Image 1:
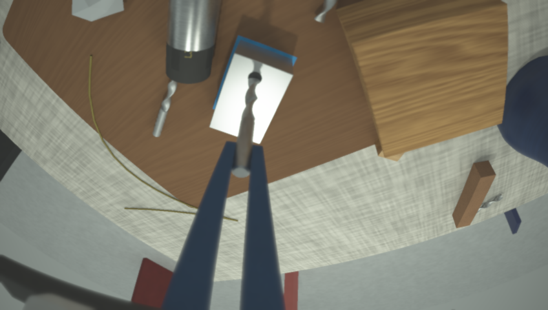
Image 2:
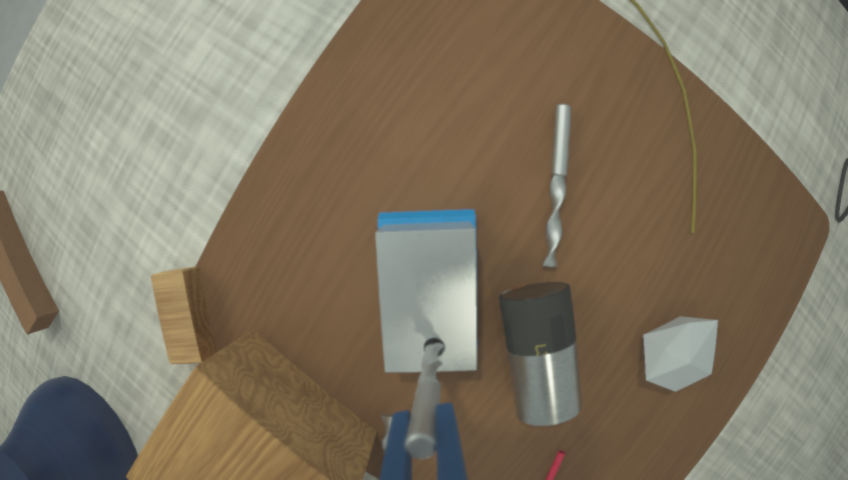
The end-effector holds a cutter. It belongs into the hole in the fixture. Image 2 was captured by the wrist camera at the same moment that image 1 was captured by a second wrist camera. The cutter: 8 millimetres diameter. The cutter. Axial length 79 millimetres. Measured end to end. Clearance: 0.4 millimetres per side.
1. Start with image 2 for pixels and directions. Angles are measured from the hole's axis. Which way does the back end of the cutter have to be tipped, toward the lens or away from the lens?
Away from the lens
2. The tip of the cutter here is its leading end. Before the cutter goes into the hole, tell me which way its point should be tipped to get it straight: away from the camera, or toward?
Toward
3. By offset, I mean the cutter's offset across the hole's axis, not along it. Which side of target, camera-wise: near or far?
Near.
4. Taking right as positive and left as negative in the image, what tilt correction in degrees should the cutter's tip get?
-2.1°
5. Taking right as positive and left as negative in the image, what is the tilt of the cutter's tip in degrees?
2.1°
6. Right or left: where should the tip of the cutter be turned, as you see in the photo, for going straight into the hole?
left
